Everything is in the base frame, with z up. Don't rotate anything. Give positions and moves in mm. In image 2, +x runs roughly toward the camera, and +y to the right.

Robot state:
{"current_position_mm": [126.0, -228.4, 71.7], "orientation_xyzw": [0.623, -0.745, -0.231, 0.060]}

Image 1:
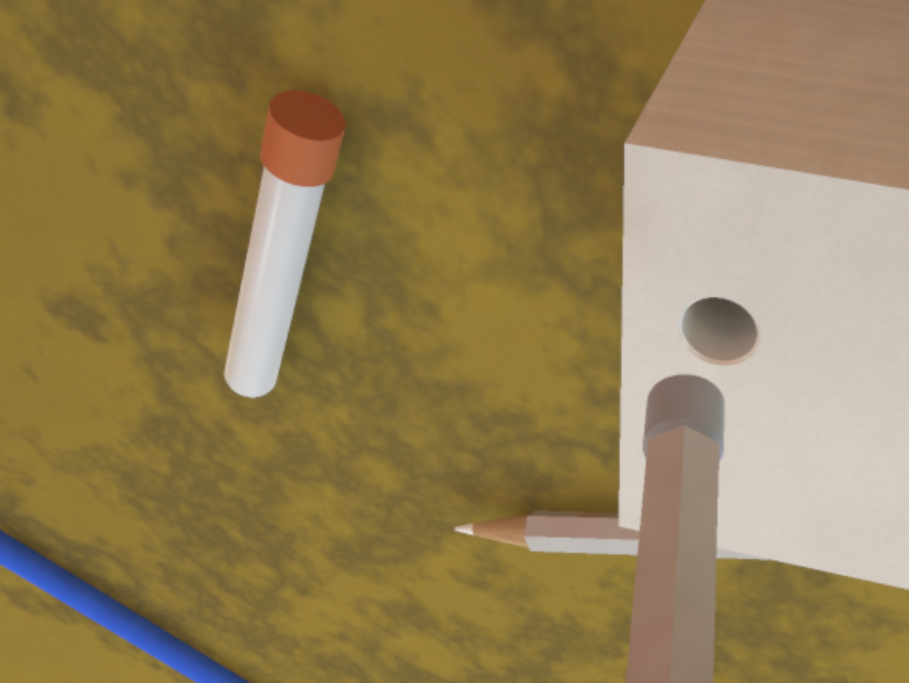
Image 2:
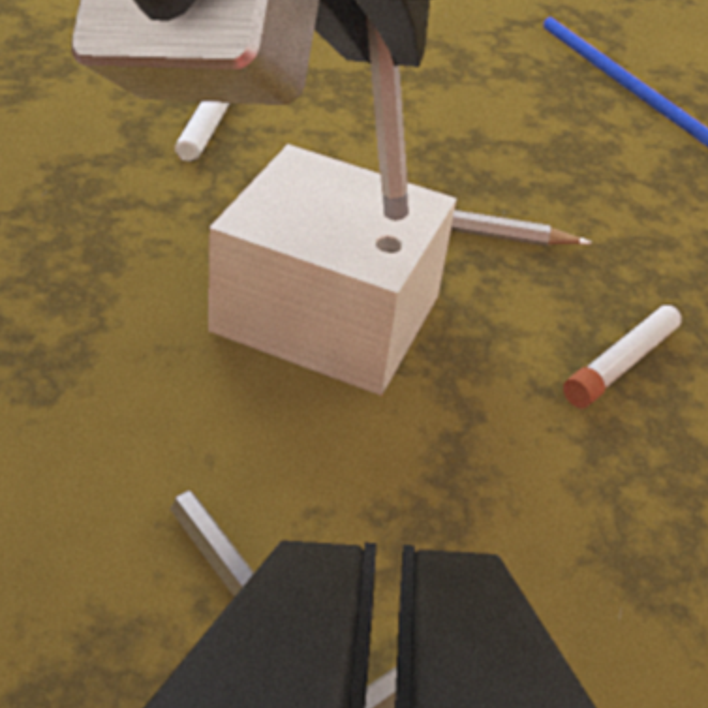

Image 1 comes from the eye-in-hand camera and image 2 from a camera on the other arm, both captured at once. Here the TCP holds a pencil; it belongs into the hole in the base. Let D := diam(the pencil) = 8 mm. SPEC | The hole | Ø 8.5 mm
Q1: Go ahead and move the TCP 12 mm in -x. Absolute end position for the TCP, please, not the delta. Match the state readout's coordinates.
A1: [114.0, -228.4, 71.7]

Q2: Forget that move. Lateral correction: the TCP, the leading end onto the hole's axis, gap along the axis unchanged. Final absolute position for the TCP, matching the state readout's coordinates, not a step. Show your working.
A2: Now at [126.0, -228.4, 71.7]
Move by [0.2, -1.0, 0.0]
x: 126.0 + 0.2 = 126.2
y: -228.4 - 1.0 = -229.4
z: 71.7 + 0.0 = 71.7
=> [126.2, -229.4, 71.7]
